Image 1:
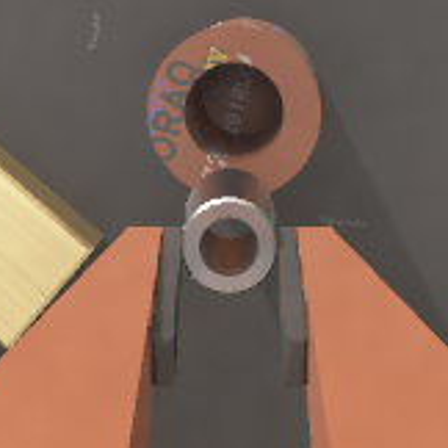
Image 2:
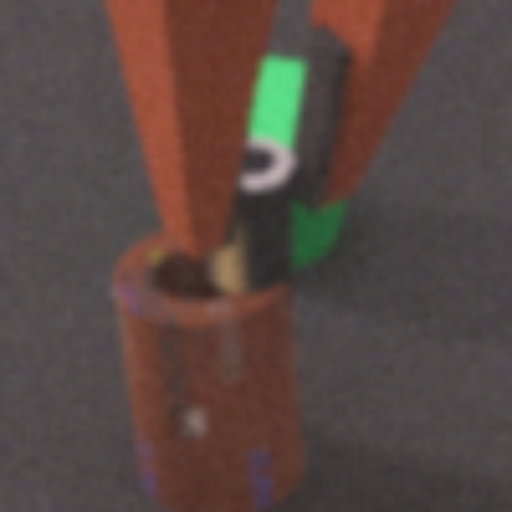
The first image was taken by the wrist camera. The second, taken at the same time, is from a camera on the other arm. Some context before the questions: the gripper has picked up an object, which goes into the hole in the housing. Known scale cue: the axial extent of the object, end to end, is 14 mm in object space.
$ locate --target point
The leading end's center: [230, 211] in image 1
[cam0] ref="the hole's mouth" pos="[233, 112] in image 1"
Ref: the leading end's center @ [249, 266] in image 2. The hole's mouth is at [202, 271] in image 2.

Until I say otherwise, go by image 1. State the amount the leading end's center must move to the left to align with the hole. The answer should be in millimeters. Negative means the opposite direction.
-0.1

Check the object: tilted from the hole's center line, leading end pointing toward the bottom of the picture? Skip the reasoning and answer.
no

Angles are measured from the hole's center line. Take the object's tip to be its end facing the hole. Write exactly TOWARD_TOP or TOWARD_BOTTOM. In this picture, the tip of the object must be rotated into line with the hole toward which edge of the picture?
TOWARD_BOTTOM

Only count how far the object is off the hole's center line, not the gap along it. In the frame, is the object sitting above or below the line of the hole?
Below

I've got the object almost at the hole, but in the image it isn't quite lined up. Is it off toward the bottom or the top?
bottom
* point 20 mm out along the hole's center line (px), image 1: [223, 132]
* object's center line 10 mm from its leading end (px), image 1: [229, 235]
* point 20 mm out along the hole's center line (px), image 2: [186, 125]
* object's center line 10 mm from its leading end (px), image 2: [249, 192]
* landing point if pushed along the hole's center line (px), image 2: [253, 312]
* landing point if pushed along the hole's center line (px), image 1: [233, 202]
